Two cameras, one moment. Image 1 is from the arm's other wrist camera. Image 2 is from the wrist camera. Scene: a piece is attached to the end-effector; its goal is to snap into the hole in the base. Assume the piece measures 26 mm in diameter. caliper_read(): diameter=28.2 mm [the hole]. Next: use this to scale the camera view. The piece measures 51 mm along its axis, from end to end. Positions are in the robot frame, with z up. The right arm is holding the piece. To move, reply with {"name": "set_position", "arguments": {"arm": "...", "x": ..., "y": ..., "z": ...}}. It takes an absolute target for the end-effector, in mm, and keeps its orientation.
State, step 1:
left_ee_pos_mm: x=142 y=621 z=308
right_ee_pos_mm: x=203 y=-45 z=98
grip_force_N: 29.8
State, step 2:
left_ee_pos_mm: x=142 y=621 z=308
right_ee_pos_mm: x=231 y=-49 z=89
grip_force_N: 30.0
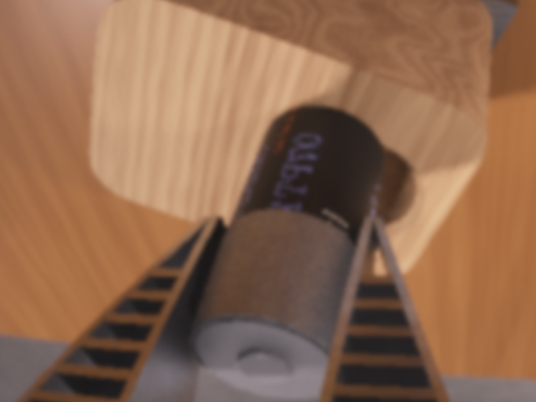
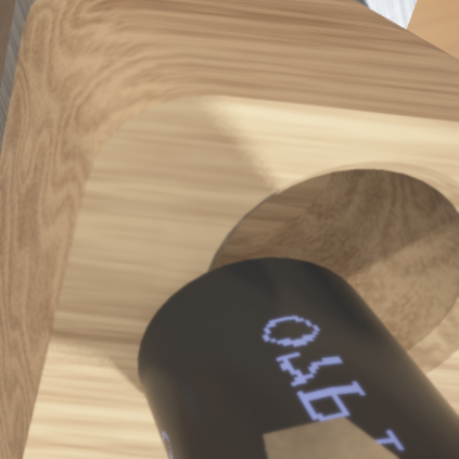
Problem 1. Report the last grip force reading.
30.0 N
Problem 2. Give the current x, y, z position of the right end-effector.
x=231 y=-49 z=89
